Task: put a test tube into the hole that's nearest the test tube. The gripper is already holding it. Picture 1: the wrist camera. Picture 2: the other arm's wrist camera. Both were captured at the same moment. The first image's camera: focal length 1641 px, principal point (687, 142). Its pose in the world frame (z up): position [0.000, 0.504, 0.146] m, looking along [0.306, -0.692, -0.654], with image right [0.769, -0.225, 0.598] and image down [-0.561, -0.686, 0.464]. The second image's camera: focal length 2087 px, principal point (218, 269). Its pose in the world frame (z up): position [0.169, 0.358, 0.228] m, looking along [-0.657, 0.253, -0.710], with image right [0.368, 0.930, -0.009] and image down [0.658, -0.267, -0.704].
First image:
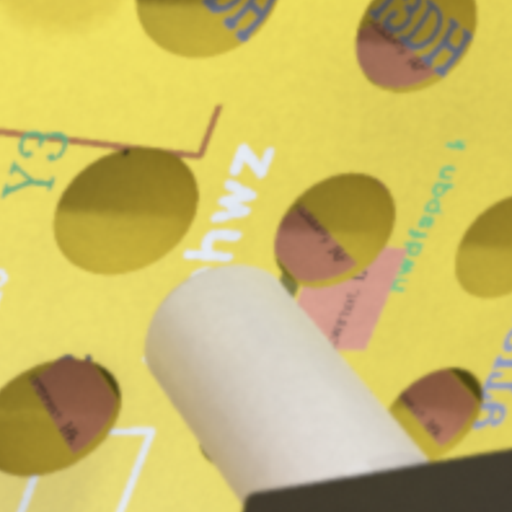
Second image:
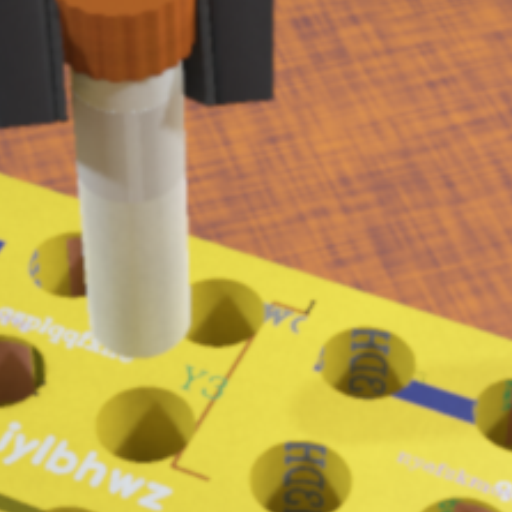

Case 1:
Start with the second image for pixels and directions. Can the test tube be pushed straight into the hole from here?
Yes. It's lined up and straight, so push it straight in.
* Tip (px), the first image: (213, 323)
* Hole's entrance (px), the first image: (128, 211)
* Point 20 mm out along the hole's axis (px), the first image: (221, 334)
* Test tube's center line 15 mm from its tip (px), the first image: (295, 431)
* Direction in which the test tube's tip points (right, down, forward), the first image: [-0.60, -0.47, 0.65]
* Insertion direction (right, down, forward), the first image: [-0.60, -0.46, 0.65]
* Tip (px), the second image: (140, 325)
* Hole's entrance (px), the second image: (145, 424)
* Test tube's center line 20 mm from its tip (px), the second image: (133, 206)
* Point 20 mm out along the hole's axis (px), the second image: (139, 316)
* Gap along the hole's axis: 18.3 mm
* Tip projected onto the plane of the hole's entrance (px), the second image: (145, 424)
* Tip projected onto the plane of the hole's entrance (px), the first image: (128, 211)
